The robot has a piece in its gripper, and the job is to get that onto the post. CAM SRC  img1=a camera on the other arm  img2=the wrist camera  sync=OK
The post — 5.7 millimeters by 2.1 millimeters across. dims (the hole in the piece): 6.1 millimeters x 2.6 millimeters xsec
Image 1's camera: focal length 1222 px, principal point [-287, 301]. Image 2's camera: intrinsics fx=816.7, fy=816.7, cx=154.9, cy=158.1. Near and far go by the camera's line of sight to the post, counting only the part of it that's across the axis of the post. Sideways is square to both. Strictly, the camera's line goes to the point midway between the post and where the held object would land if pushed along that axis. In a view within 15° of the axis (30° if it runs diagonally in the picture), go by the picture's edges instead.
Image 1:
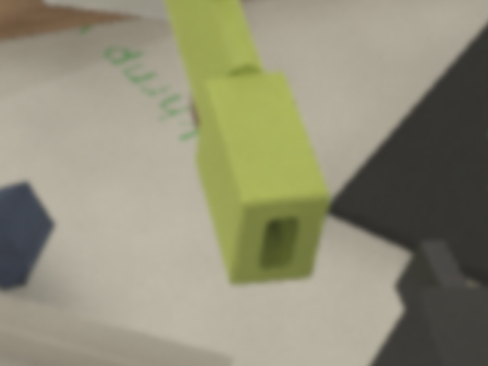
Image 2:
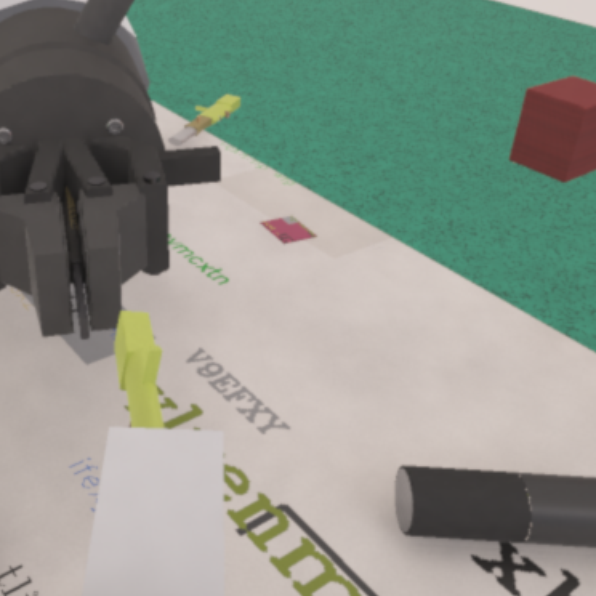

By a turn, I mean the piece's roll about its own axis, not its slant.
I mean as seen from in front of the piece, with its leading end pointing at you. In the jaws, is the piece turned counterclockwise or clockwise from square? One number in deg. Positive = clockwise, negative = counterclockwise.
-11.1

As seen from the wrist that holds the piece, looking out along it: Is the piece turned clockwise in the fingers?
Yes

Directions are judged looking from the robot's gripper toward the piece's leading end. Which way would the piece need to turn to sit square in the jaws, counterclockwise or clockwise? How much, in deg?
Counterclockwise, 11.1°

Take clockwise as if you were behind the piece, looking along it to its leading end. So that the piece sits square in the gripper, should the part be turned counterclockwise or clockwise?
Counterclockwise
